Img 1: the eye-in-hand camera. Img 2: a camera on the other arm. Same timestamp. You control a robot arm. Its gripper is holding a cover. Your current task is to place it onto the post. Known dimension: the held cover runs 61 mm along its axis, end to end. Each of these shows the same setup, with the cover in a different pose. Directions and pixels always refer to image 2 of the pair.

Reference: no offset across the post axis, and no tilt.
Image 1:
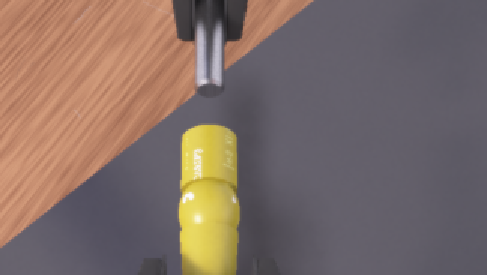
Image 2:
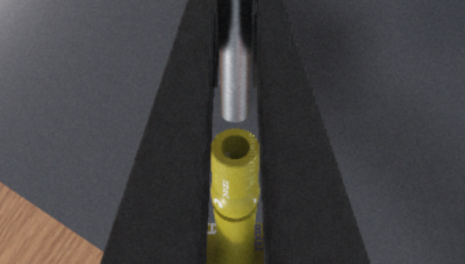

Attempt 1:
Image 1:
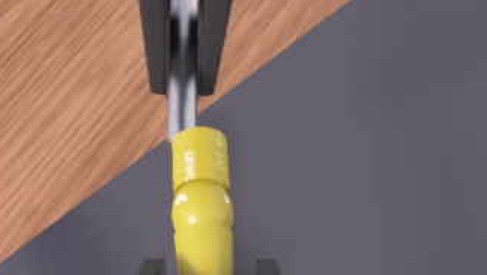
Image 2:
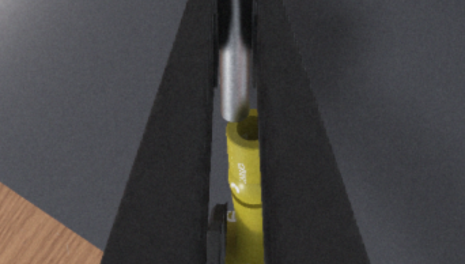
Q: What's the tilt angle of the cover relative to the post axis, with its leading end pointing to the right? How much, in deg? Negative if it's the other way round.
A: -2
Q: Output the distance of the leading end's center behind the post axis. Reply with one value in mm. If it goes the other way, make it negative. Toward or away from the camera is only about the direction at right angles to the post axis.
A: -3.4
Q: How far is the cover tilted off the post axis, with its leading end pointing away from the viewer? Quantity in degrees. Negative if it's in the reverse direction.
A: 0
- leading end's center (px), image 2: (252, 128)
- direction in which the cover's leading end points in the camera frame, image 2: [-0.04, -0.79, -0.61]
